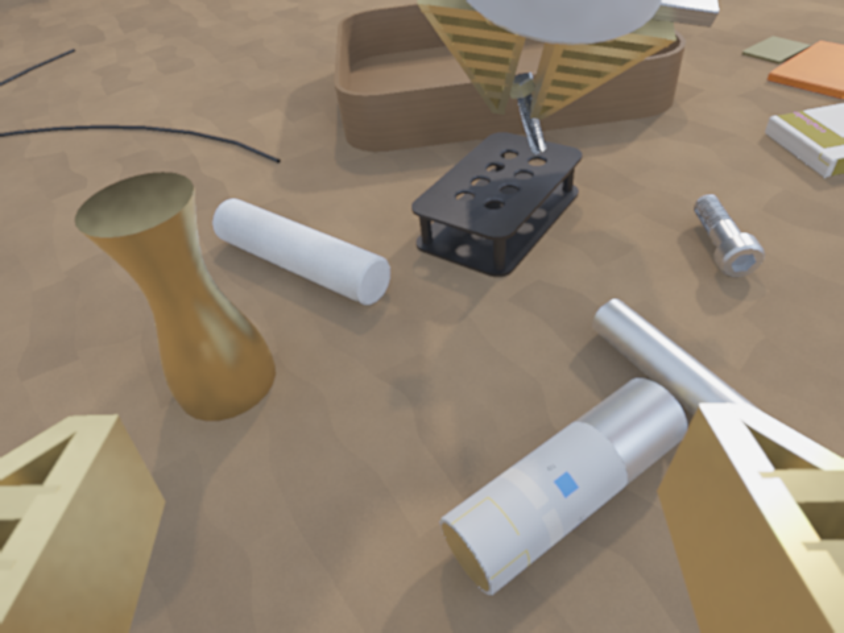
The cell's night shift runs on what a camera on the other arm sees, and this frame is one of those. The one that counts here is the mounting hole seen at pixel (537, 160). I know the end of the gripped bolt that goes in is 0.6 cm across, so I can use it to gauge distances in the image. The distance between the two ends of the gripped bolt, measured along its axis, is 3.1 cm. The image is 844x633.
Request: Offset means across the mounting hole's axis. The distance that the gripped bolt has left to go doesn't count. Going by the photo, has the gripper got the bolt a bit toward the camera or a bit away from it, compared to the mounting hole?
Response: A bit toward the camera, 8.8 mm.
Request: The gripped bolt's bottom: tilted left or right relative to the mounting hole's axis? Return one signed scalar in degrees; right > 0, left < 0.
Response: 15.7
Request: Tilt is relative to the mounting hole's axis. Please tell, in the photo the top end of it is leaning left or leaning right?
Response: left
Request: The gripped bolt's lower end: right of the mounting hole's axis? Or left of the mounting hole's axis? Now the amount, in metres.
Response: Right, 0.0006 m
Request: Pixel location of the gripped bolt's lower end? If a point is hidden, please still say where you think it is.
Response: (538, 149)
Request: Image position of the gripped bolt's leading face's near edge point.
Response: (538, 153)
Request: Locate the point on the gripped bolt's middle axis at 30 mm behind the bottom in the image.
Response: (520, 81)
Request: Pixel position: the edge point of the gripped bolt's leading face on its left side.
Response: (531, 151)
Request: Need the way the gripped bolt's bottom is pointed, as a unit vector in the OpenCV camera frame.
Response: [0.36, 0.68, 0.63]
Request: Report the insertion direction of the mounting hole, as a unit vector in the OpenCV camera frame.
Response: [0.10, 0.71, 0.69]
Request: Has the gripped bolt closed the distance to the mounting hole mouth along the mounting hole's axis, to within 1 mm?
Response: No
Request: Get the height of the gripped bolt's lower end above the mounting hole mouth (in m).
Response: 0.0099 m
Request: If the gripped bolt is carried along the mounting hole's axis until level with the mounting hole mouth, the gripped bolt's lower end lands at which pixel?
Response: (537, 171)
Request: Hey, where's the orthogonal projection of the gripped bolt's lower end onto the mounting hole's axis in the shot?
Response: (537, 139)
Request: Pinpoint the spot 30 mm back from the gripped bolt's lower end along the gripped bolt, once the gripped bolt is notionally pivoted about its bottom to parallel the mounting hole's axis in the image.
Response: (542, 77)
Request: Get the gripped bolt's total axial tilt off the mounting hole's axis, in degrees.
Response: 15.7°
